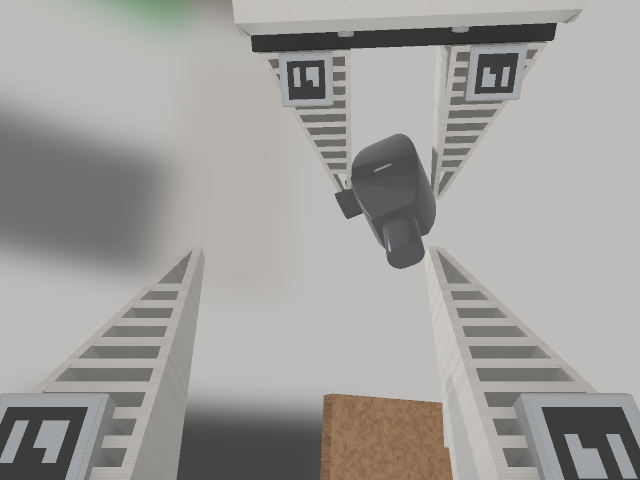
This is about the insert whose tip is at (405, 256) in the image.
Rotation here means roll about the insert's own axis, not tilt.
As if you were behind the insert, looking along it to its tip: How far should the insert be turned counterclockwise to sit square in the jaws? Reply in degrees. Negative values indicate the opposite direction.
24

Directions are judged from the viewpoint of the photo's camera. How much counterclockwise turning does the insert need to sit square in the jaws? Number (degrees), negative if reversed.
-24

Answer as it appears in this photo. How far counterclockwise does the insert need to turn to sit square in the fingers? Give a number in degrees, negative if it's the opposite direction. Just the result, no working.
-24
